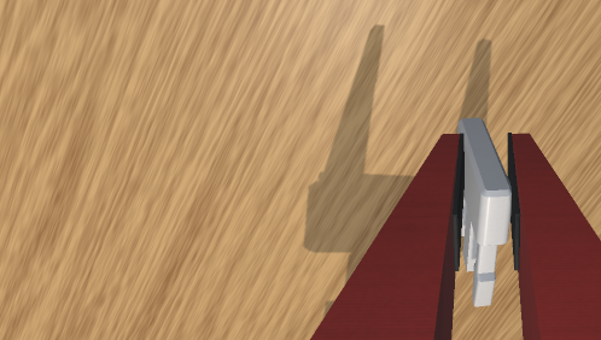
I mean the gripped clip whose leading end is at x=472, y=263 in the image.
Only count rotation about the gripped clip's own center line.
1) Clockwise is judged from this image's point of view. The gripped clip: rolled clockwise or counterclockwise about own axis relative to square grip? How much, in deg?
Counterclockwise, 12°

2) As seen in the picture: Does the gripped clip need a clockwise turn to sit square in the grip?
Yes

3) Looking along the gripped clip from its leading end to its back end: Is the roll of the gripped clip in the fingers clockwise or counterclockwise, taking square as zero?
Clockwise

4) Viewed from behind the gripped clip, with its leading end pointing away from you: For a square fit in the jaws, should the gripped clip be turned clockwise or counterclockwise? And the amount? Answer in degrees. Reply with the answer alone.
Clockwise, 12°
